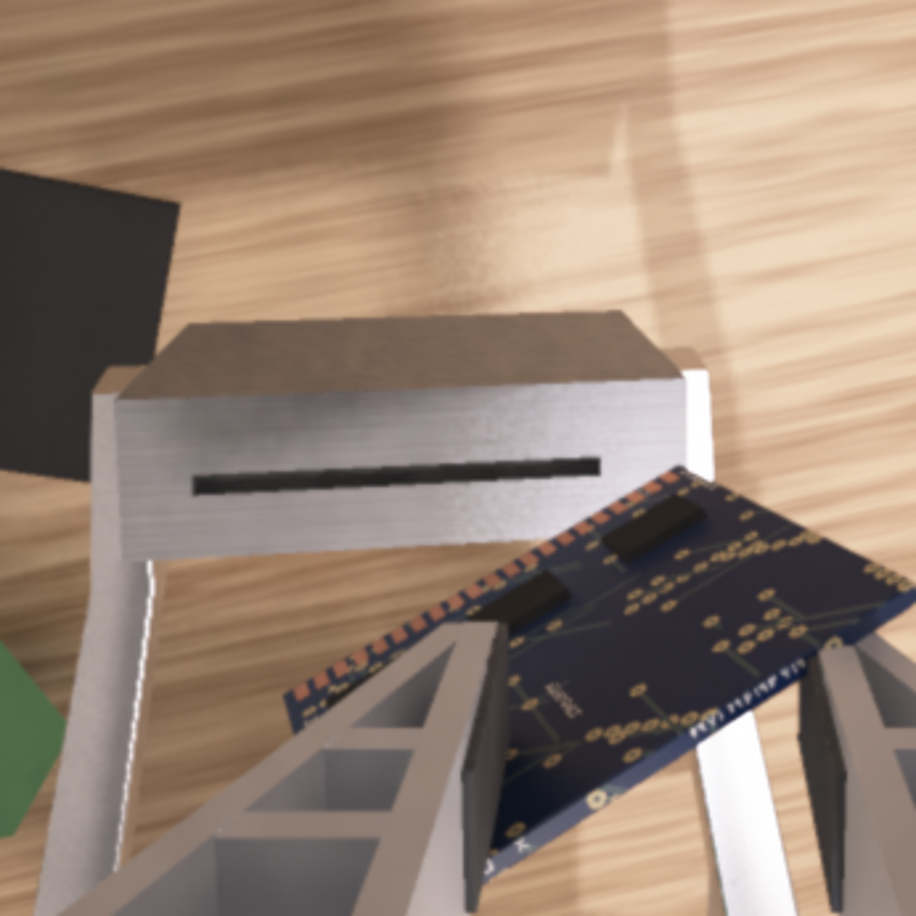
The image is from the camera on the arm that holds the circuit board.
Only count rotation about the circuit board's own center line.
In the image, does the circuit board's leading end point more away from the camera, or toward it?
Away

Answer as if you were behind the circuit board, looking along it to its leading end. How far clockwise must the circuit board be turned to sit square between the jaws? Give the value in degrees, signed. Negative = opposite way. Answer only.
26
